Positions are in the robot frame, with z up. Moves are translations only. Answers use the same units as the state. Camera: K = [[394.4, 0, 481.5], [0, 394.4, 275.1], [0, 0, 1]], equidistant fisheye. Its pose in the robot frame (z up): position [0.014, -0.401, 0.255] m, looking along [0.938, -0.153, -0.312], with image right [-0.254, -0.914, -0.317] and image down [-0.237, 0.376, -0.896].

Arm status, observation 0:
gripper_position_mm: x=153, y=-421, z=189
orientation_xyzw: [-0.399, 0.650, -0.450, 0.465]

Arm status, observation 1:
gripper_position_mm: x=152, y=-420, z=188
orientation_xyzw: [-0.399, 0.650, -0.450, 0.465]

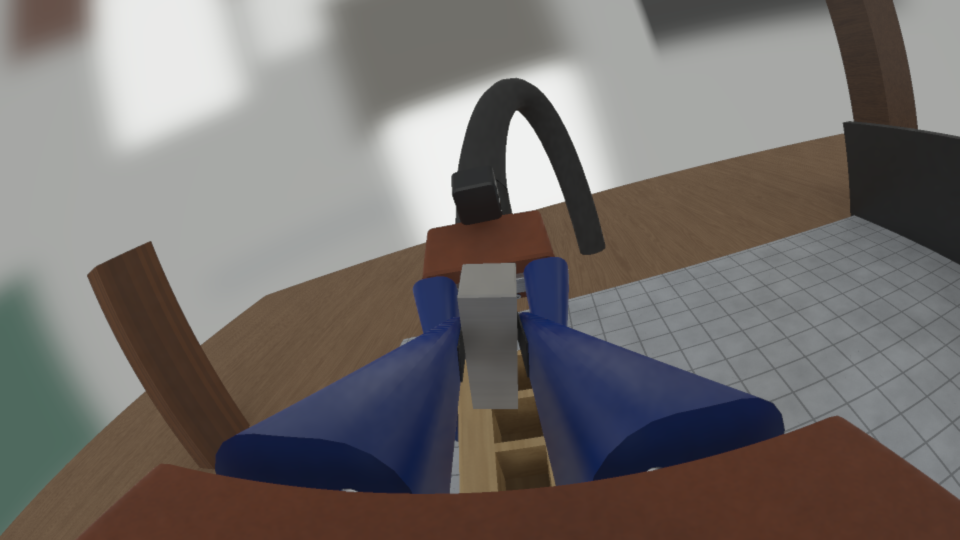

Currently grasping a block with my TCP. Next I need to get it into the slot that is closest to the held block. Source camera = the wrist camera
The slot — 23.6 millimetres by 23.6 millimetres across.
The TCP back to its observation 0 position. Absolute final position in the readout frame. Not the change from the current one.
x=153, y=-421, z=189
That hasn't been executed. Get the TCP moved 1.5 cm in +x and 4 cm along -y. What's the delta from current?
x=15, y=-40, z=0
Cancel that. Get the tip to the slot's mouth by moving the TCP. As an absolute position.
x=160, y=-425, z=163
